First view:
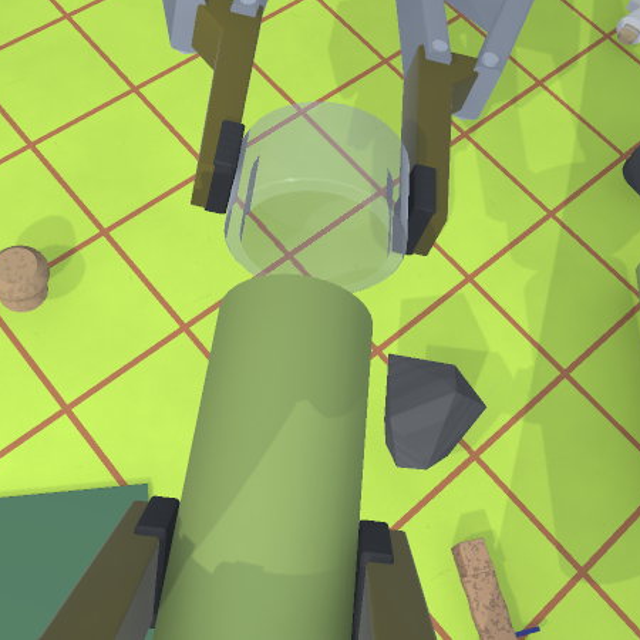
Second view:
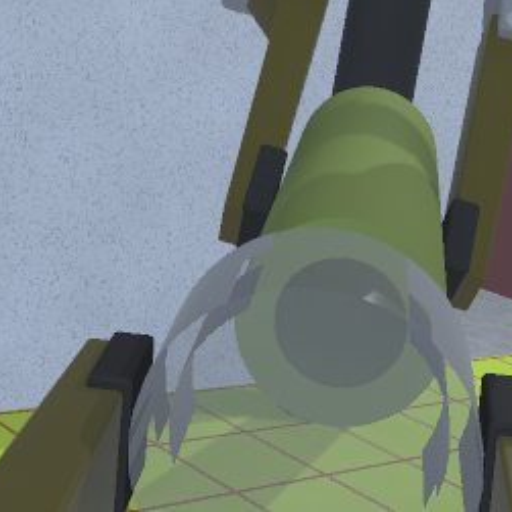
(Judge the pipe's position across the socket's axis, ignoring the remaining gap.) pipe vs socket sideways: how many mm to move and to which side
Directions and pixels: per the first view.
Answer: 2.2 mm, right

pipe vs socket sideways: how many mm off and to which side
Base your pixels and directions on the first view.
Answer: 2.2 mm, left
